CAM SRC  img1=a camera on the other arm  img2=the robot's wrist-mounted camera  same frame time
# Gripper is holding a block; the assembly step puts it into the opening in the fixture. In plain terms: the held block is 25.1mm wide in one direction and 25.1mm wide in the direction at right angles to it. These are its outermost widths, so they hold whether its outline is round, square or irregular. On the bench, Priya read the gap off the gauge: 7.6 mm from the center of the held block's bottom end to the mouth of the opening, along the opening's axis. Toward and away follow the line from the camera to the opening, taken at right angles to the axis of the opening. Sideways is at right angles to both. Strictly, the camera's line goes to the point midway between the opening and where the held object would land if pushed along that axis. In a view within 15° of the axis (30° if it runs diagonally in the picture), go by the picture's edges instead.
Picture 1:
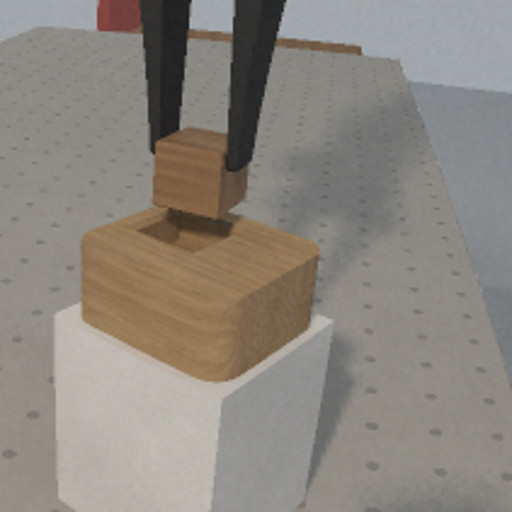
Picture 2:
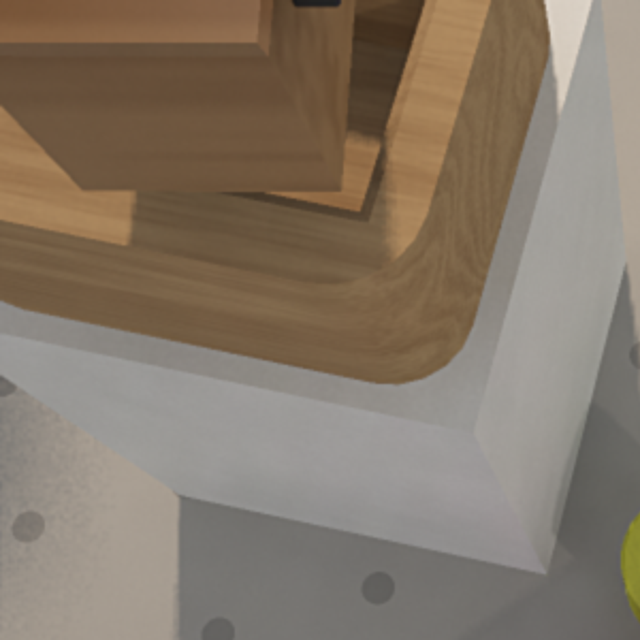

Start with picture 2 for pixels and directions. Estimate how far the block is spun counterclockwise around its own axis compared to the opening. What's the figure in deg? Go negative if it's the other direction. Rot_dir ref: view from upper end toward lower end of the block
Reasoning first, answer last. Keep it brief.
Across its lower end, its midline runs from [107, 80] to [344, 80]
Matched to the opening, that would run from [113, 57] to [339, 103]
So it's rolled about 12° counterclockwise
=> 12
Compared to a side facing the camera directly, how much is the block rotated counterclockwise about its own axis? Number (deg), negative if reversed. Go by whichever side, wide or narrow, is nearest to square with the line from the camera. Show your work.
Across its lower end, its midline runs from [107, 80] to [344, 80]
Square to the camera, that would run from [119, 137] to [330, 24]
So it's rolled about 33° clockwise
=> -33
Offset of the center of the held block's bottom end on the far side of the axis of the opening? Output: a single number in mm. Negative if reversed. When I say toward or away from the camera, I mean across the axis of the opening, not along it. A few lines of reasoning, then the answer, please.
Picture 2: lower end at [226, 80], opening at [269, 67]
Picture 1: lower end at [199, 202], opening at [186, 227]
Let g be the gap along the axis, d the offset away from picture 2's camera, and s the offset to the right in picture 2
s ≈ -4.5 mm
In picture 2 it looks 0.6 mm out along the axis: 0.61 g + 0.79 d + 0.02 s = 0.6
In picture 1 it looks 9.1 mm out along the axis: 0.92 g - 0.39 d - 0.03 s = 9.1
Solving: g = 7.6 mm, d = -5.0 mm
=> -5.0
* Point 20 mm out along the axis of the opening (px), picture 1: [190, 174]
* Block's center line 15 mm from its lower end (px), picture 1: [202, 163]
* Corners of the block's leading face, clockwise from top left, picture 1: [154, 205], [185, 187], [243, 200], [215, 220]
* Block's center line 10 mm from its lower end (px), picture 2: [187, 18]
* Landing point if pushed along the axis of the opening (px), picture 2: [251, 122]
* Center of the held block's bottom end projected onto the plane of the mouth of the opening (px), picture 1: [198, 222]
